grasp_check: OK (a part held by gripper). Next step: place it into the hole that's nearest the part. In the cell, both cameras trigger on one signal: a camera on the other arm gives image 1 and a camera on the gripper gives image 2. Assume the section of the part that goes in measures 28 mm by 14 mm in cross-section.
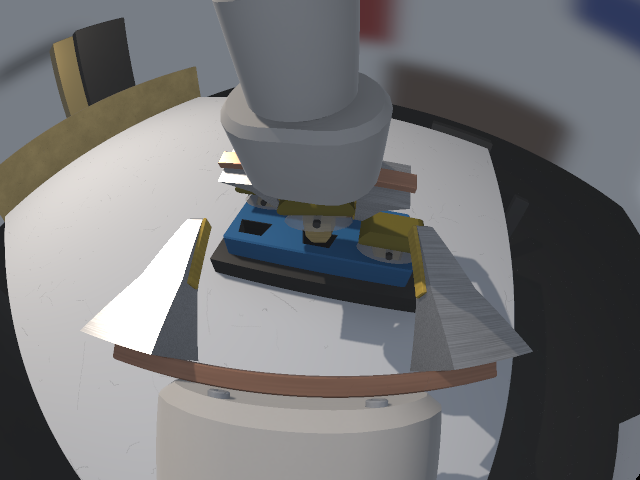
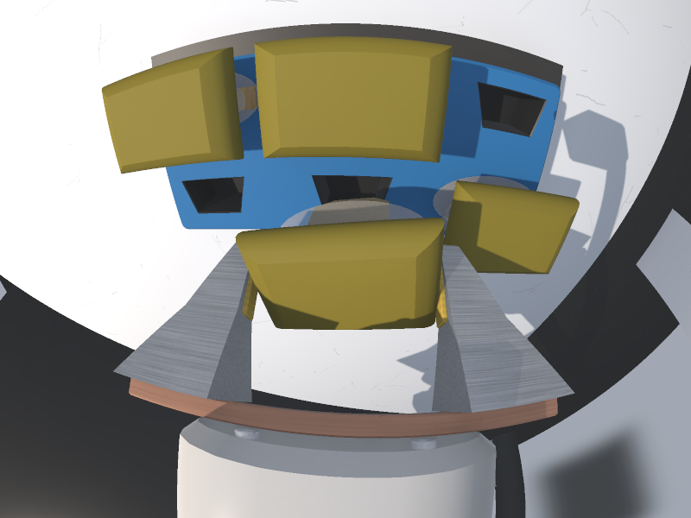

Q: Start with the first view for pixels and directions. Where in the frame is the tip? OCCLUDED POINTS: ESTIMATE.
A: (319, 239)

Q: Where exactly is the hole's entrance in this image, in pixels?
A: (317, 238)

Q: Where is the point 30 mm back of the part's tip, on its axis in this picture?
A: (317, 212)

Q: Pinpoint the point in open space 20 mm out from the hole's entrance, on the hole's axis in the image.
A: (318, 221)

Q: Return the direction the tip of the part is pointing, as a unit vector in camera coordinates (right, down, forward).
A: [0.07, 0.72, 0.69]

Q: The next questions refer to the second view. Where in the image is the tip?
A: (355, 207)

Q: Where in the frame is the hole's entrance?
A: (351, 195)

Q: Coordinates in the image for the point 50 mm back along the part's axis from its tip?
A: (341, 294)

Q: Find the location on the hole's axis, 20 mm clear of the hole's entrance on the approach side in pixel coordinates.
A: (350, 219)

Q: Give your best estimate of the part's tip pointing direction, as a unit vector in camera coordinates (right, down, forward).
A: [0.11, -0.62, 0.78]

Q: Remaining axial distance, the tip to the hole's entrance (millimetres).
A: 3.7 mm

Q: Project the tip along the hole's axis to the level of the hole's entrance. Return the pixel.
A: (355, 203)

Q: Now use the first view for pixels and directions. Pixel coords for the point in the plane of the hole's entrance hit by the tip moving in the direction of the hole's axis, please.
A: (319, 242)

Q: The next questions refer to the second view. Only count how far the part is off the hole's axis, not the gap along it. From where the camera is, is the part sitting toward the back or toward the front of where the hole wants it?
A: back

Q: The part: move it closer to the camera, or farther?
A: Closer

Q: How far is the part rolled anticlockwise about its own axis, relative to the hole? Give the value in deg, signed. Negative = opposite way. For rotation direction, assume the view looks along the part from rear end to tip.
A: 9

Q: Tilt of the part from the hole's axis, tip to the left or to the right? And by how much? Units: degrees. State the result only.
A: right, 4°

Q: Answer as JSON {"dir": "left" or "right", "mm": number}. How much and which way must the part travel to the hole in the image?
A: {"dir": "left", "mm": 1.9}

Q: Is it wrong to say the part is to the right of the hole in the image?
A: No

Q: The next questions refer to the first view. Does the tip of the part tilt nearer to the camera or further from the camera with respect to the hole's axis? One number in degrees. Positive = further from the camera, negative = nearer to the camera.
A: 0

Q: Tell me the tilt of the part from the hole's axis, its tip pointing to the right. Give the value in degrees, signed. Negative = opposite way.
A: 4
